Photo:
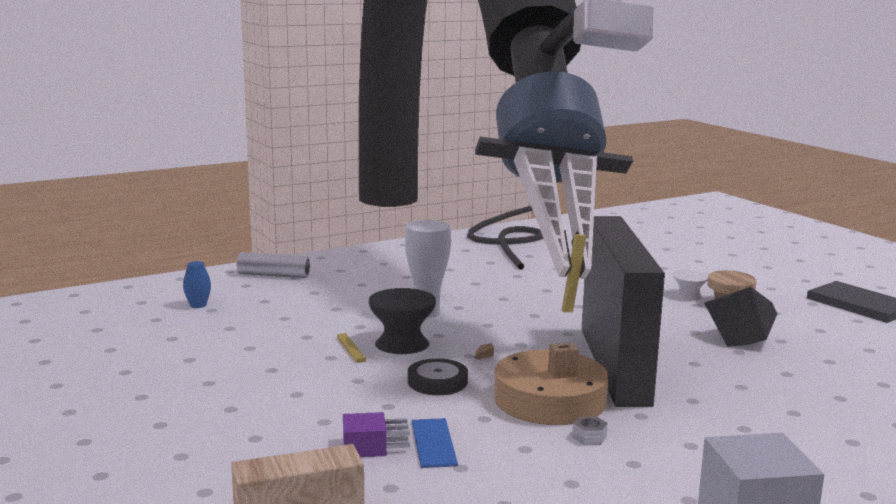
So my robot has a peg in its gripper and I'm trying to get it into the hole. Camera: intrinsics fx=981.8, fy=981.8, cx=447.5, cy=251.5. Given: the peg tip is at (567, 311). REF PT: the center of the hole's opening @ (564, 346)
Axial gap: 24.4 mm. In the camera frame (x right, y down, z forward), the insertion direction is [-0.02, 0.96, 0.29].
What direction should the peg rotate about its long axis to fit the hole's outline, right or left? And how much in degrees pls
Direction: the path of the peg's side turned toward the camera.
Can't tell exactly from this view: probably between 22° left and 20° right. A closer look or another angle would help.
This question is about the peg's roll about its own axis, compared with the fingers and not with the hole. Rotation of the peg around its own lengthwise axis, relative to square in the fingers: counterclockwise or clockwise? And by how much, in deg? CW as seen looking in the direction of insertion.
Hard to tell from this view: somewhere between 18° clockwise and 24° counterclockwise. A closer look or another angle would help.
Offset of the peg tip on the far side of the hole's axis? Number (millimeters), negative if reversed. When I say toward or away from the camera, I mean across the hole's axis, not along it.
1.3
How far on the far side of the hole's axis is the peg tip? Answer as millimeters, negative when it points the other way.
1.3
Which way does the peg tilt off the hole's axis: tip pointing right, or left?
Left
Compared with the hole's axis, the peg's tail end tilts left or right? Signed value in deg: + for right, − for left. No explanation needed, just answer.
7
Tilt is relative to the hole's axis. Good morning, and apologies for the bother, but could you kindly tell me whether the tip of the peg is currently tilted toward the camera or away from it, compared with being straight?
Toward
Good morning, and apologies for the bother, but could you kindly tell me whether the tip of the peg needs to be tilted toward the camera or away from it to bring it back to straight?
Away
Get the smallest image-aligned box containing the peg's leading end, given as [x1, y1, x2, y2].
[561, 310, 573, 312]
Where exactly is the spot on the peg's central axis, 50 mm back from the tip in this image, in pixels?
(579, 238)
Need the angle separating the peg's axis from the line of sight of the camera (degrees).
77°
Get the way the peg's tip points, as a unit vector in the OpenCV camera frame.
[-0.14, 0.97, 0.19]
